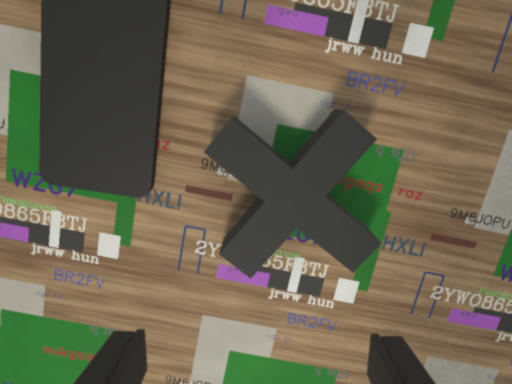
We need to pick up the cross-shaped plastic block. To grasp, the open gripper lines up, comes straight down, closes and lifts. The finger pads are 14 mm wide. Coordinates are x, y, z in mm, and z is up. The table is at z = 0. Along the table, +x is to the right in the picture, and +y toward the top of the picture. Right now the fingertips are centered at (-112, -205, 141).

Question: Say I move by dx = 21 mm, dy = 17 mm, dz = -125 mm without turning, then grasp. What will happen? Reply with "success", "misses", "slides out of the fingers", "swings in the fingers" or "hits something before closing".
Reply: success

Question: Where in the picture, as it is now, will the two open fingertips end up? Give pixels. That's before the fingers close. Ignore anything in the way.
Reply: (239, 192) and (346, 194)

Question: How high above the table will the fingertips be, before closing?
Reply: 16 mm
